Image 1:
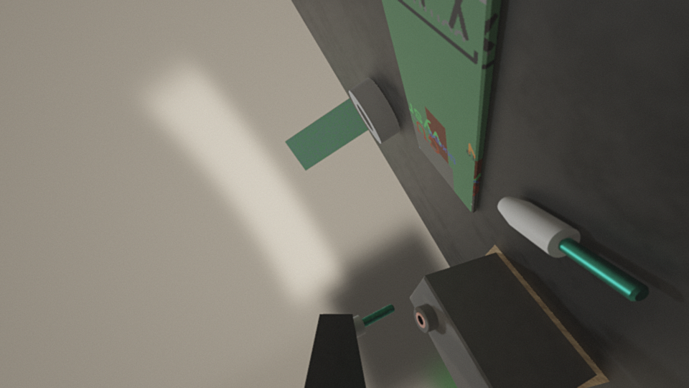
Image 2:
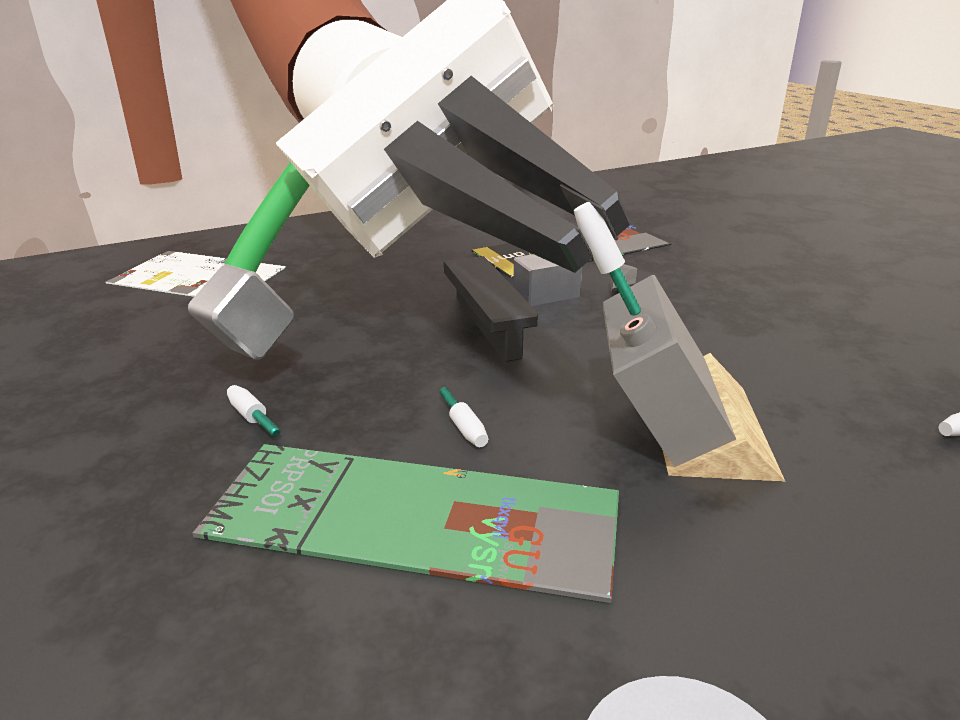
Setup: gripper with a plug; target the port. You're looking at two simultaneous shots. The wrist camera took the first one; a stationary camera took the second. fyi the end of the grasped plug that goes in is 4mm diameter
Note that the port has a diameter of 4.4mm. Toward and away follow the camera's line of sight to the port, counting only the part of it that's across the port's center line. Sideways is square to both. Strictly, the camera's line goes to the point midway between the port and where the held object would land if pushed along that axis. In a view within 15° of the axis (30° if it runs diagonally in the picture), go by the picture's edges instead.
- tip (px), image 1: (393, 307)
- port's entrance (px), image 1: (420, 320)
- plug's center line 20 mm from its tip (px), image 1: (357, 326)
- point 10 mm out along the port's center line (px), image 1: (402, 327)
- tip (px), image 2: (636, 313)
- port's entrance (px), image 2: (633, 323)
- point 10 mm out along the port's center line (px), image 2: (619, 301)
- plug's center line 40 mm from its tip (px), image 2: (582, 207)
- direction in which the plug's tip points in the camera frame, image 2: [0.49, 0.82, 0.28]
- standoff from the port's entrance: 8.0 mm
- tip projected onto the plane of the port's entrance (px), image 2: (648, 331)
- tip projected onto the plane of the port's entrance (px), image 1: (406, 302)
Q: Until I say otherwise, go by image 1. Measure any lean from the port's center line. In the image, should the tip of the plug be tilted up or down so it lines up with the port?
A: down
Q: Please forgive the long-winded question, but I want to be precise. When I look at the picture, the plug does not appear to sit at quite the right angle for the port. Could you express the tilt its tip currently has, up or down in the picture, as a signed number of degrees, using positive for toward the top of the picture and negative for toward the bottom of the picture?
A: +7°
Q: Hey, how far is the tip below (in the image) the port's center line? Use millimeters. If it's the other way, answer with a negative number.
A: -9.3
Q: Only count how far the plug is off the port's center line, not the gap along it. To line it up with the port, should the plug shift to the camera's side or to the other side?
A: the camera's side
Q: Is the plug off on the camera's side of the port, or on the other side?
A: the other side
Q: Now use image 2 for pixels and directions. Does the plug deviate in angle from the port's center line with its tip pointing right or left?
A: left
